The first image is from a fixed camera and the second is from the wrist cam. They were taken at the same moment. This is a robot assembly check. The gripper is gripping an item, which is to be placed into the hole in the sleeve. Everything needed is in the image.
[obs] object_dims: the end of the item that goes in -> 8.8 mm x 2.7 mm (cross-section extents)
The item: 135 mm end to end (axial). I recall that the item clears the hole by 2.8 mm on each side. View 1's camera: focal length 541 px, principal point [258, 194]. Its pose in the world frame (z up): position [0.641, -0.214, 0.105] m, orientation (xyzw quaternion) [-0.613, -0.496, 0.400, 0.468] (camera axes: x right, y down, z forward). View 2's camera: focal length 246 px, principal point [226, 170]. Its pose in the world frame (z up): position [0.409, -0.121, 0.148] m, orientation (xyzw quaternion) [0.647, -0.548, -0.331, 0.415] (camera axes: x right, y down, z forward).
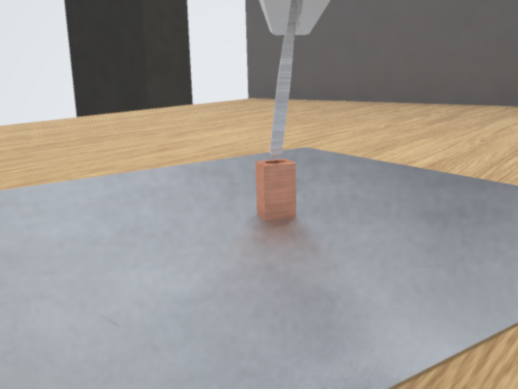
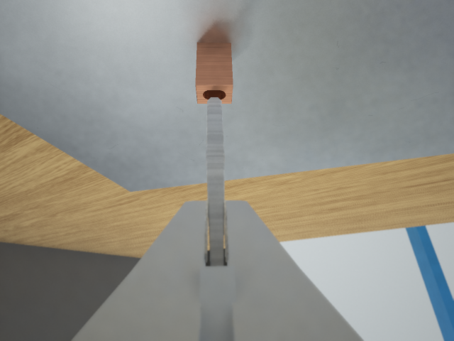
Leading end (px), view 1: [275, 157]
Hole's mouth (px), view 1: [275, 161]
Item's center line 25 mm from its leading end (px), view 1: [279, 123]
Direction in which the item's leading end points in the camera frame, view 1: [-0.08, 0.83, 0.54]
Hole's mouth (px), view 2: [214, 95]
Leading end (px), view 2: [214, 98]
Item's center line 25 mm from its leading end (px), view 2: [214, 120]
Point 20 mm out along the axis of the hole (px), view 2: [214, 120]
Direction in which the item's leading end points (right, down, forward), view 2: [-0.04, -0.69, 0.72]
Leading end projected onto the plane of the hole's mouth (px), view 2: [214, 95]
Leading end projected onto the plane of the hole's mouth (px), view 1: [275, 161]
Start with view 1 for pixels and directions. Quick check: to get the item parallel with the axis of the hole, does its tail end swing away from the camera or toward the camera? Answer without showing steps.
Away
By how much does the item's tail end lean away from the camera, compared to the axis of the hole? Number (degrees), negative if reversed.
-19.0
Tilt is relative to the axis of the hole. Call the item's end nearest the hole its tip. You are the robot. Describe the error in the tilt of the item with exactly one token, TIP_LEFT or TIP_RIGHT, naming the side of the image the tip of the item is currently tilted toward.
TIP_LEFT
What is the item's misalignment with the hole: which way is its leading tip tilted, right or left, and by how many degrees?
Left, 6.6 degrees
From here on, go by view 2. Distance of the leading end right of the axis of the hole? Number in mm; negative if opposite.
0.0
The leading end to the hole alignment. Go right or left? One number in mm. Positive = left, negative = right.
0.0
